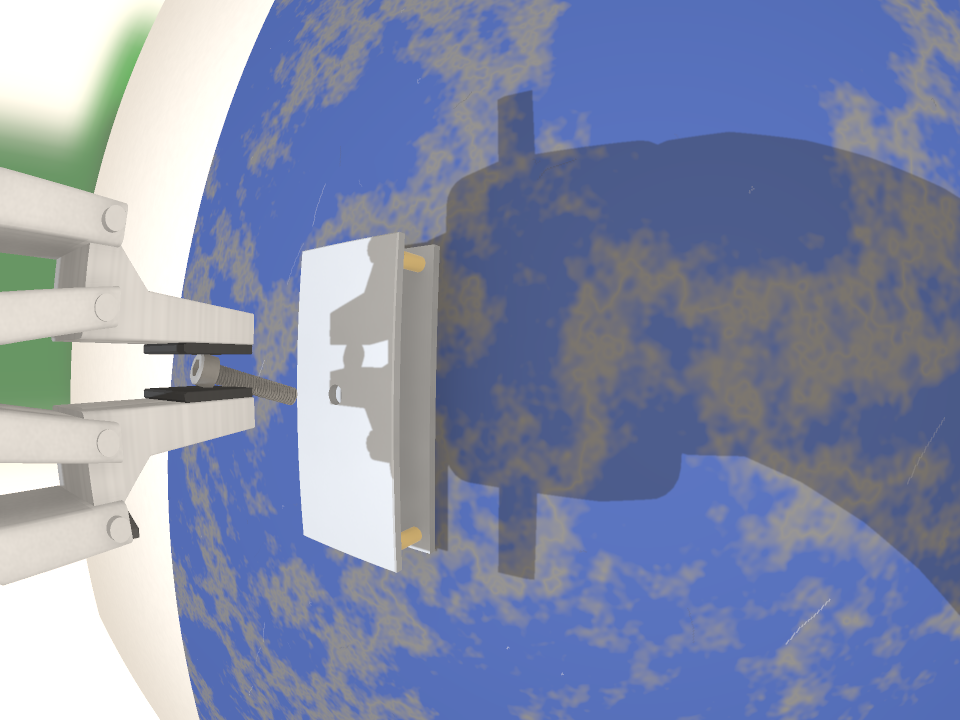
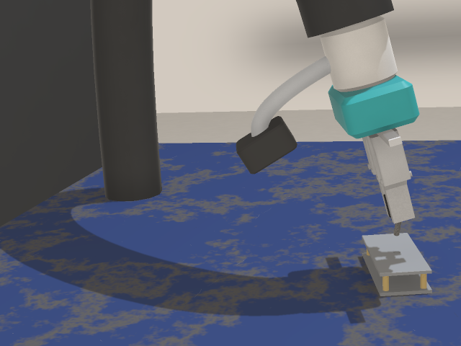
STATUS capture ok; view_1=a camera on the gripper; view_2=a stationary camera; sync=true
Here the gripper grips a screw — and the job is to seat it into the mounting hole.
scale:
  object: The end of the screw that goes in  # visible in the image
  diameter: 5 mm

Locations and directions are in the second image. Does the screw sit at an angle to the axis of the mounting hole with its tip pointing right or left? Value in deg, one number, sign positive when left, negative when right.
8
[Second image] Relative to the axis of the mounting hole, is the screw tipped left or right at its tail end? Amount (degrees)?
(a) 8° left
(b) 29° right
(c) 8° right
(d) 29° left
c
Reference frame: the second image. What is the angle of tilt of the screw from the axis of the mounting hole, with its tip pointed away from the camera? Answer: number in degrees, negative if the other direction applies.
15
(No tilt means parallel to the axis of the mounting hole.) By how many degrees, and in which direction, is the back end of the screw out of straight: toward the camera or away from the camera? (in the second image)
15°, toward the camera
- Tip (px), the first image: [292, 396]
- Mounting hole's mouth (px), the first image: [335, 394]
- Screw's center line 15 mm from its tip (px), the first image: [244, 382]
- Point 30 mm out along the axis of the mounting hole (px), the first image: [248, 401]
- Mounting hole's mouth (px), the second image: [397, 252]
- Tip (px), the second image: [396, 234]
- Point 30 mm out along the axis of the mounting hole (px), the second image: [396, 218]
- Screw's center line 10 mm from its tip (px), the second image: [398, 224]
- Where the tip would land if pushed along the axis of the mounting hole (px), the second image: [396, 252]
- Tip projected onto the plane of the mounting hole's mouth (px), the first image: [335, 393]
